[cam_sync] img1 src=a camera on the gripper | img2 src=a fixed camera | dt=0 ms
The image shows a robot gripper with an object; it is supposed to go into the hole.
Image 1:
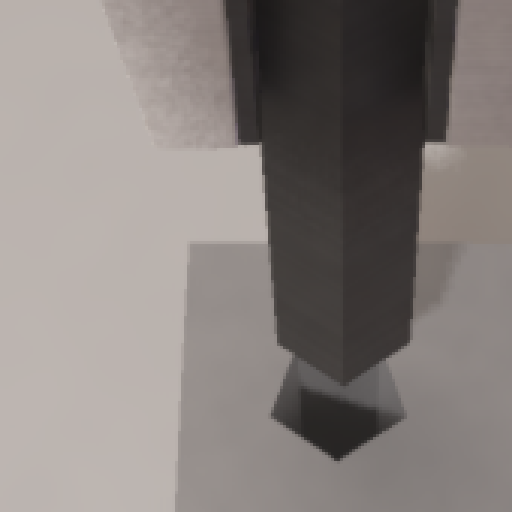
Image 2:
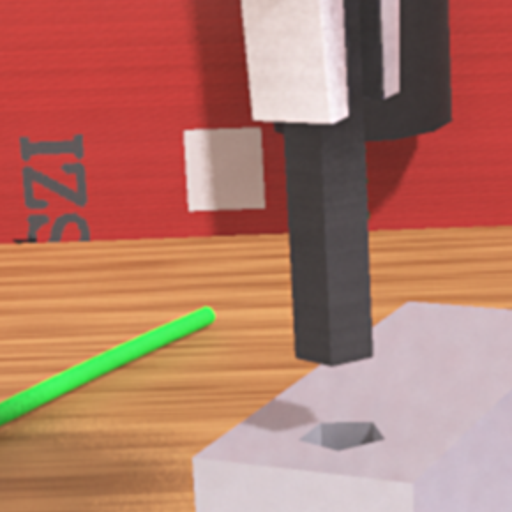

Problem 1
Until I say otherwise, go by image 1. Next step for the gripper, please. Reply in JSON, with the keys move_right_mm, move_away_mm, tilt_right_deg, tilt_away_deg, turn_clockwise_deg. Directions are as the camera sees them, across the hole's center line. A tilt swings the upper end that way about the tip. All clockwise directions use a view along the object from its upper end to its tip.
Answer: {"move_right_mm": -0.5, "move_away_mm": -0.8, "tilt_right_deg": 0, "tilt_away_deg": 0, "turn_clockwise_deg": 1}
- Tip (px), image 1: (343, 326)
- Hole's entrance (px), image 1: (338, 396)
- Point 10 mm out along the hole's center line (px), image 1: (337, 340)
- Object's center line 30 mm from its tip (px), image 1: (341, 96)
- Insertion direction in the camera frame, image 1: [0.00, 0.31, 0.95]
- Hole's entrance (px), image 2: (343, 434)
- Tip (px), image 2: (335, 354)
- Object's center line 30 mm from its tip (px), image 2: (325, 128)
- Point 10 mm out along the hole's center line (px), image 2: (339, 361)
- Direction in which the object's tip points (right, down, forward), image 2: [0.04, 0.98, 0.21]
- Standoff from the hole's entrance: 10.7 mm
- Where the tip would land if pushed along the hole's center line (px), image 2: (338, 433)
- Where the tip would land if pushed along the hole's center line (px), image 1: (344, 387)
